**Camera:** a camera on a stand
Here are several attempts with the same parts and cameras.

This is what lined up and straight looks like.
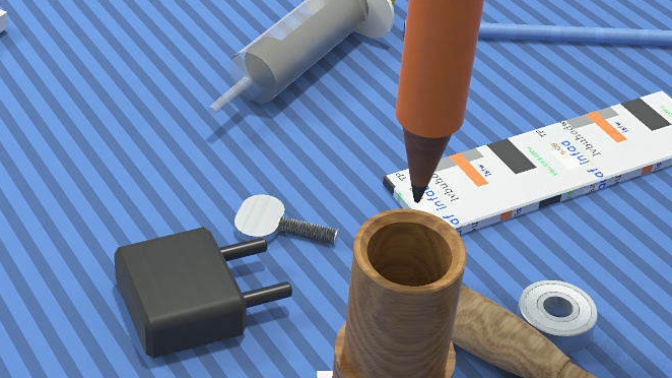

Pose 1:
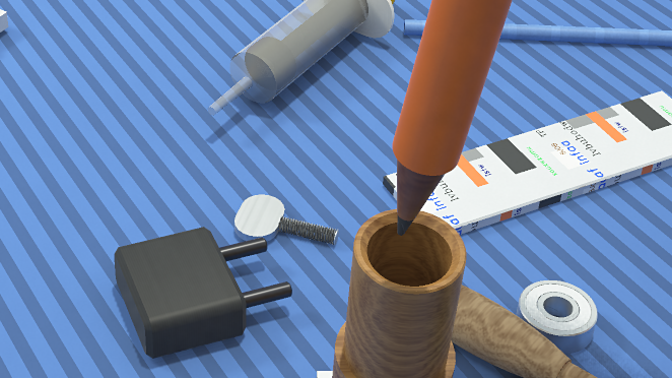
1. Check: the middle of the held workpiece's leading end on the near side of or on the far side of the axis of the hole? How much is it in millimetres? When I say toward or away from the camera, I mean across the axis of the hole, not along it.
4.5 mm to the near side
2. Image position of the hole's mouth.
(410, 248)

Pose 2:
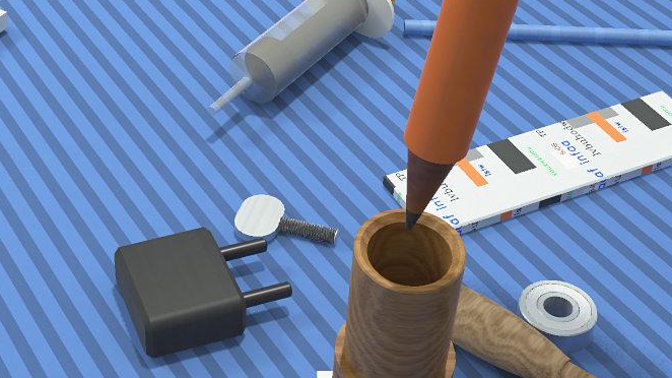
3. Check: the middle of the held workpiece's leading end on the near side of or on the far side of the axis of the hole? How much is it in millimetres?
2.1 mm to the far side
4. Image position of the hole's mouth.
(410, 248)

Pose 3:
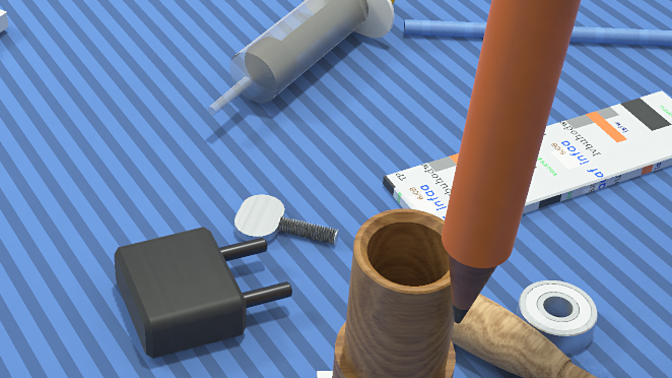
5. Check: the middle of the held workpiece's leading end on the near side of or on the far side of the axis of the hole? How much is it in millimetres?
19.8 mm to the near side
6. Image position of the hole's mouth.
(410, 248)

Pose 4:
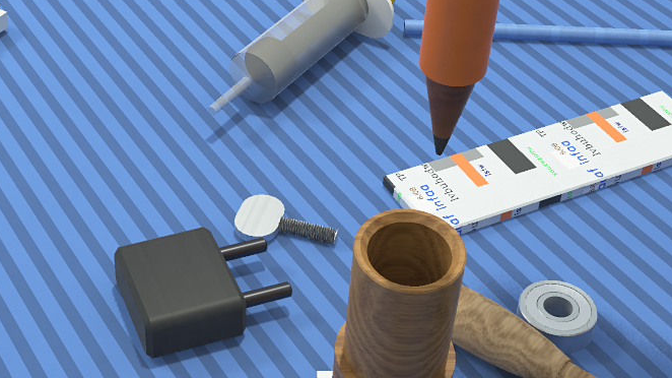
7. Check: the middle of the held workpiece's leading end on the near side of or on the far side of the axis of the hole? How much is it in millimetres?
8.8 mm to the far side
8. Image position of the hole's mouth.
(410, 248)

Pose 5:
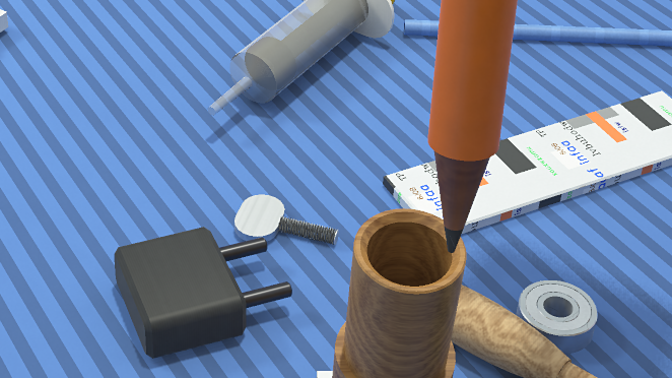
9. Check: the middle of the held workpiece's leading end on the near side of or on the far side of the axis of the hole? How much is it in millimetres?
13.7 mm to the near side
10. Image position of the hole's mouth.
(410, 248)

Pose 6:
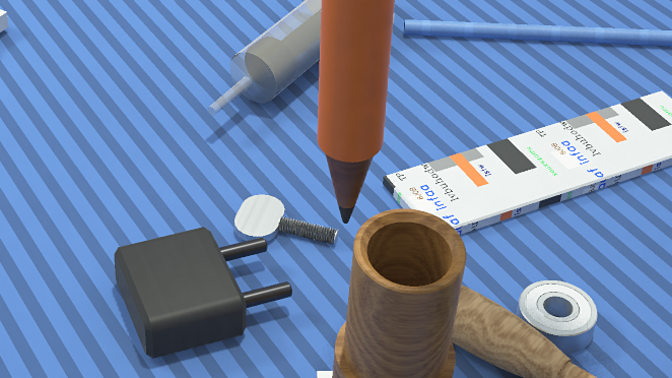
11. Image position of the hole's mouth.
(410, 248)

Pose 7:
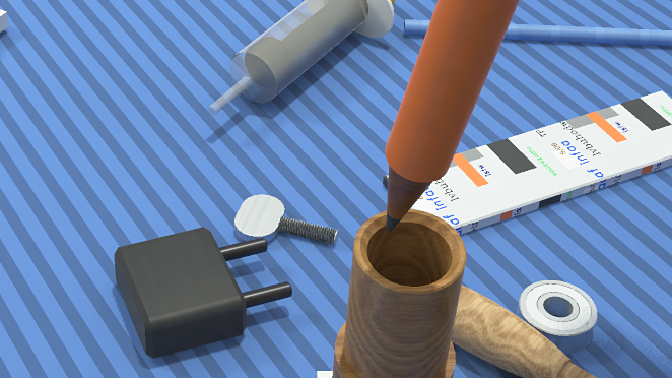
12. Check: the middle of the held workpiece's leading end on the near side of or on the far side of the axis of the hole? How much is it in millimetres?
2.2 mm to the far side
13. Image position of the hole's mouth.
(410, 248)
